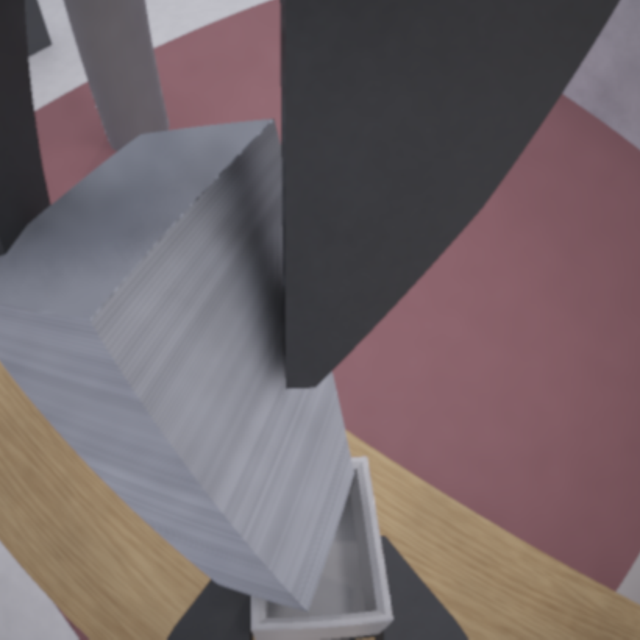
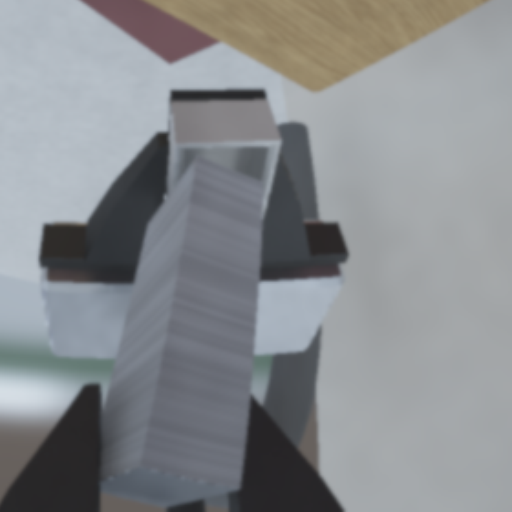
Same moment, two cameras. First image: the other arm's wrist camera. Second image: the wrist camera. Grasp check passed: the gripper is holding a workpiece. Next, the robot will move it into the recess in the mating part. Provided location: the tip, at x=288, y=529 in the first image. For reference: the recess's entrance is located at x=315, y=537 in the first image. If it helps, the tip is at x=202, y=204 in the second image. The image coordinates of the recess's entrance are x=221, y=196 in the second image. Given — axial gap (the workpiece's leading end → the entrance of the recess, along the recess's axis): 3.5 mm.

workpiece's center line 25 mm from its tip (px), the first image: x=257, y=473
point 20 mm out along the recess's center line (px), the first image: x=321, y=497
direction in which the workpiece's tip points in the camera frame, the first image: [0.20, 0.79, 0.58]
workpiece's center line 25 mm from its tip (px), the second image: x=191, y=282
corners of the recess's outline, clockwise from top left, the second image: x=185, y=151, x=270, y=149, x=251, y=232, x=178, y=236
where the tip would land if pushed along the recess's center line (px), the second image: x=201, y=195
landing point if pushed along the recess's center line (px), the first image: x=288, y=535

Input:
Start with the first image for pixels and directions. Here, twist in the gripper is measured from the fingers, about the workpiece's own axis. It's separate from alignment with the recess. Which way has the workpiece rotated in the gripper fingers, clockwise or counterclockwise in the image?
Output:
Clockwise

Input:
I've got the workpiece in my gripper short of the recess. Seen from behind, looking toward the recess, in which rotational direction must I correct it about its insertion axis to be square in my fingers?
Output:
Counter-clockwise

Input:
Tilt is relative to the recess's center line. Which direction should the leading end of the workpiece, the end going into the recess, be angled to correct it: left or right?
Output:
left

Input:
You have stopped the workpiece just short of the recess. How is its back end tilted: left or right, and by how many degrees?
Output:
Left, 12°

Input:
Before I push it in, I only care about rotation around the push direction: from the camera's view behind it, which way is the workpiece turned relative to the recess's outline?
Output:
Clockwise

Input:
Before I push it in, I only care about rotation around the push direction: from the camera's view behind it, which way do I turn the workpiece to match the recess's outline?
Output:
Counterclockwise

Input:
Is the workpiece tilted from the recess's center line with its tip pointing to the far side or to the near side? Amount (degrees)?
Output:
1° to the far side

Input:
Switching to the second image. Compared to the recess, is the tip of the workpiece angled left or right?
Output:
Right.

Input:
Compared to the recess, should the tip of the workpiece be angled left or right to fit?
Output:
Left.

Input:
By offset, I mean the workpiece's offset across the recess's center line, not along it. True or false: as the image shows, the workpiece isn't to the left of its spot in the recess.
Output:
False

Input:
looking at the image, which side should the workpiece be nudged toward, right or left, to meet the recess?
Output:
right
